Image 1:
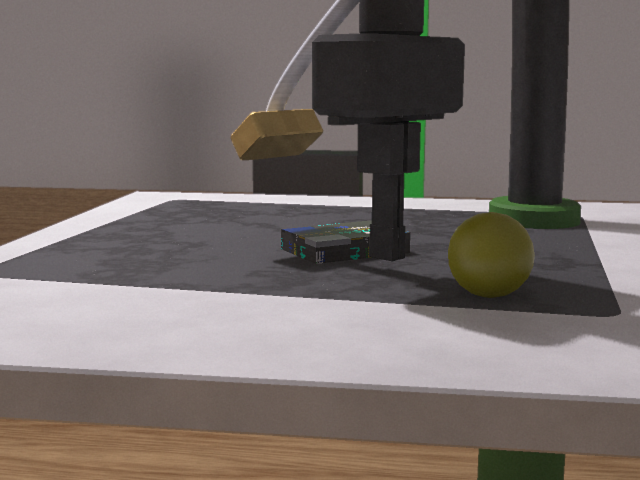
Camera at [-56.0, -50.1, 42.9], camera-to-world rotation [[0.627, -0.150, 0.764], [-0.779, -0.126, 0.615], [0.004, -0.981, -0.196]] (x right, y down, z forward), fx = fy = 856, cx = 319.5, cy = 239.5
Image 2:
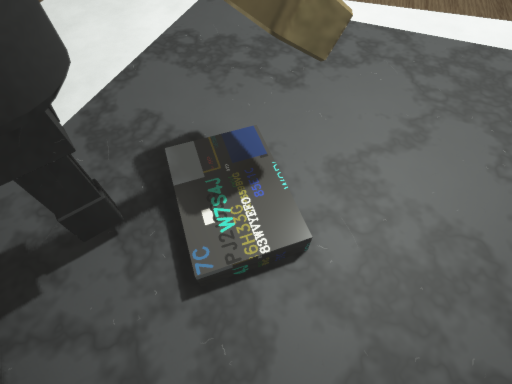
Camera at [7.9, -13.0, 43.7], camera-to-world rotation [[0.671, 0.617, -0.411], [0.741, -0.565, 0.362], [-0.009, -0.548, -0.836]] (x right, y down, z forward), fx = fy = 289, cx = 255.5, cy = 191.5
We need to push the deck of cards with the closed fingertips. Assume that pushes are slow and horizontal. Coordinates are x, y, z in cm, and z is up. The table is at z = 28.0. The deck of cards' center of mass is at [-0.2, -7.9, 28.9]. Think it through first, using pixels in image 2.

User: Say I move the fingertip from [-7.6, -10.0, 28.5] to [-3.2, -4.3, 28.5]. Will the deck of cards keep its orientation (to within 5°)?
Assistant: Center of mass: [232, 196]
Path: [141, 150] to [243, 143]
Looking along the push, its line passes 4.6 cm left of the center of mass.
Pushing on the left turns it clockwise.
Answer: No.
